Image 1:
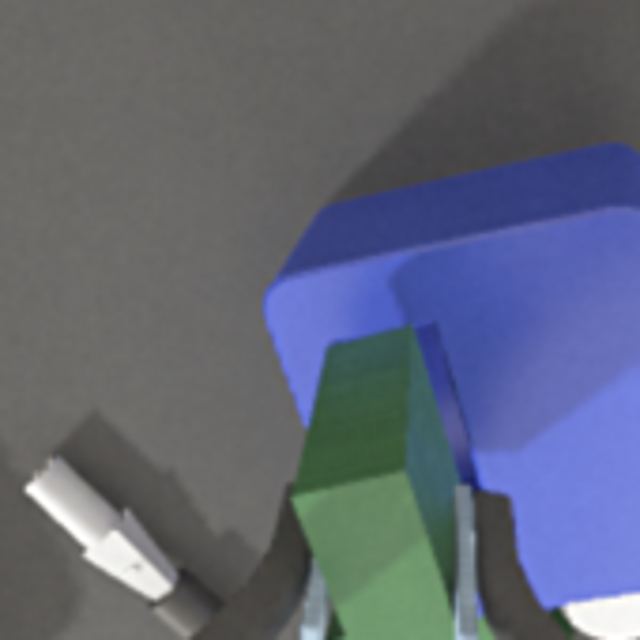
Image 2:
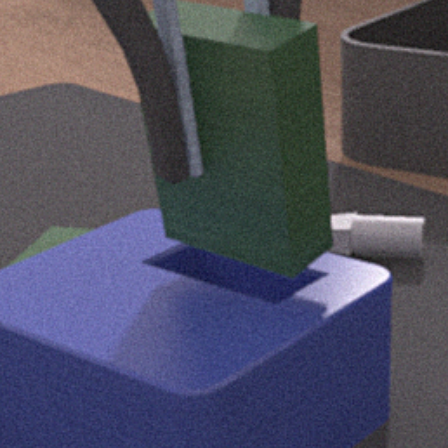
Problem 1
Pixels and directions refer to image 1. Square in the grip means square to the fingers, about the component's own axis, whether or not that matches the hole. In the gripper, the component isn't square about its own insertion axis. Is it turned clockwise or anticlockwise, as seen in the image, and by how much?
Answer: anticlockwise, 19°
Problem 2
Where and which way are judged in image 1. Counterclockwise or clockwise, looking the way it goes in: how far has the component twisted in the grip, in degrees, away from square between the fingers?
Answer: counterclockwise, 19 degrees
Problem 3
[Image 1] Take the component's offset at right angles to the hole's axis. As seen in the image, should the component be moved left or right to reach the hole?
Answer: Right
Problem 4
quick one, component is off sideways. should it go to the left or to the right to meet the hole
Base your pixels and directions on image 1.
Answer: to the right
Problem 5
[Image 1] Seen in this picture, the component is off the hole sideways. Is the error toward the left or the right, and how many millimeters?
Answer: Toward the left, 3 mm
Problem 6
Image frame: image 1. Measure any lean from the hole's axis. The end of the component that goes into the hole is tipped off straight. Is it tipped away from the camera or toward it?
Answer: away
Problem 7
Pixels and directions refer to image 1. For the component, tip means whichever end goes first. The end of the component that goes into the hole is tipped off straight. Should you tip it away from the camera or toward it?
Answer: toward
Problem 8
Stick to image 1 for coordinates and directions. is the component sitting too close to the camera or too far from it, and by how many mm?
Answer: too close to the camera, 4 mm
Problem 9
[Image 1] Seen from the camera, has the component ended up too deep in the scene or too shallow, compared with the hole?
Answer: Too shallow
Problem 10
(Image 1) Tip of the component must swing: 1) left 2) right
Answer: 2
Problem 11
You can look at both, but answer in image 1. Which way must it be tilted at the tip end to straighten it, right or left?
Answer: right
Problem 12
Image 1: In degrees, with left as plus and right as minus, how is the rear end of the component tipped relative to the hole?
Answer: -6°
